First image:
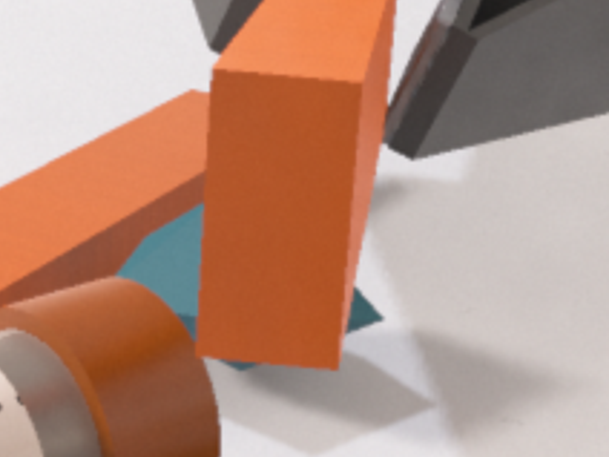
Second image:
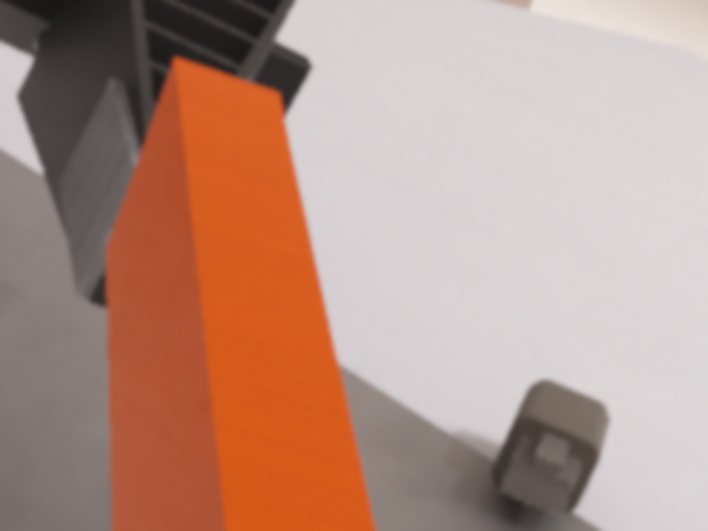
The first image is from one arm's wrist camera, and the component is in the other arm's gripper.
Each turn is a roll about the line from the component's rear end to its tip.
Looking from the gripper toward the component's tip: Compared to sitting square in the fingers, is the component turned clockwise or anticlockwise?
Clockwise
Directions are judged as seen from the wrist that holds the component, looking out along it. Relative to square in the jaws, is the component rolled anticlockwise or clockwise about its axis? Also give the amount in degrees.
Clockwise, 23 degrees
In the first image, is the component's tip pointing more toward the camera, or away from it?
Toward
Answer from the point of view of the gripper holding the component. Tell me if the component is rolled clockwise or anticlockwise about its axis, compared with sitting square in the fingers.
Clockwise
